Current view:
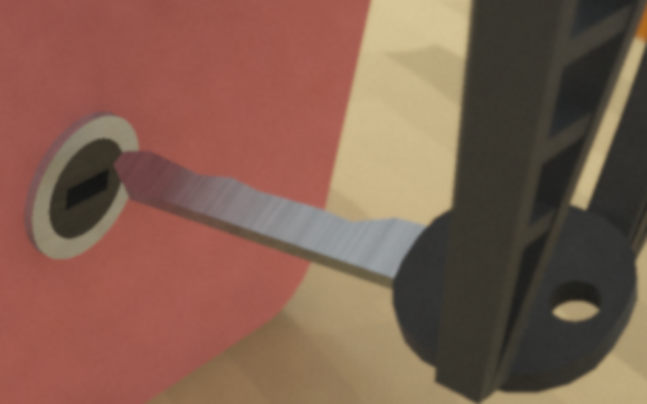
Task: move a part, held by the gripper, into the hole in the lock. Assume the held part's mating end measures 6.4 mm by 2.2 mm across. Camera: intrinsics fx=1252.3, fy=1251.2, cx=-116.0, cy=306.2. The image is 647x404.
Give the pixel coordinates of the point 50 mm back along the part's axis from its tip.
(600, 318)
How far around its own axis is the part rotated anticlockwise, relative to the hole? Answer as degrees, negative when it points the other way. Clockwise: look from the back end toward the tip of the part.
+28
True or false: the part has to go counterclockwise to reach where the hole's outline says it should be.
False.
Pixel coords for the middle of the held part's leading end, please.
(121, 164)
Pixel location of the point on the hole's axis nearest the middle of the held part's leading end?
(113, 203)
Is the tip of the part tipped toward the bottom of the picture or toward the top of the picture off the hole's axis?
down
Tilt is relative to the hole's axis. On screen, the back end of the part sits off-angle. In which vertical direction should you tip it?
Down
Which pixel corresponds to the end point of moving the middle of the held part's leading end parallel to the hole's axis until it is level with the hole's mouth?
(94, 150)
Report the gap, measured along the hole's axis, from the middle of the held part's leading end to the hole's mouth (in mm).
4.0 mm
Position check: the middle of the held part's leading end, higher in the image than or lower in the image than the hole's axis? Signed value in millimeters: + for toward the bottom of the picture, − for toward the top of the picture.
-4.2
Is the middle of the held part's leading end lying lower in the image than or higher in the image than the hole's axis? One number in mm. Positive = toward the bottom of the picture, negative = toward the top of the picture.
-4.2
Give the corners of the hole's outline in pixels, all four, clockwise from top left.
(66, 189), (108, 167), (106, 188), (65, 210)
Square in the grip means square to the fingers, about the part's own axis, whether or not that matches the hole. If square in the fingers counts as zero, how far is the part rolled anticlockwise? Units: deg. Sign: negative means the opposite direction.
+28
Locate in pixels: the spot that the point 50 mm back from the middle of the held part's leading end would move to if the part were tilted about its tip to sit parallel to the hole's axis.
(569, 385)
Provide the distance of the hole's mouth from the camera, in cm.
14.5 cm
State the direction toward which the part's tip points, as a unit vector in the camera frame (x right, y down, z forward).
[-0.68, -0.33, 0.66]
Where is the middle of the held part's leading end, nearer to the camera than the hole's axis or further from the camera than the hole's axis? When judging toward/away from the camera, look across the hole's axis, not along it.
nearer
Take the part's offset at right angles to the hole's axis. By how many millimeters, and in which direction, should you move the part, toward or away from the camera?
2.4 mm away from the camera
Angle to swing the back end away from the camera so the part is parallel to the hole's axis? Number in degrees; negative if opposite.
+2
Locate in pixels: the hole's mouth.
(87, 189)
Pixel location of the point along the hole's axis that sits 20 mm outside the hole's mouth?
(230, 263)
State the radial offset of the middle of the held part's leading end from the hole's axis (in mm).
4.8 mm
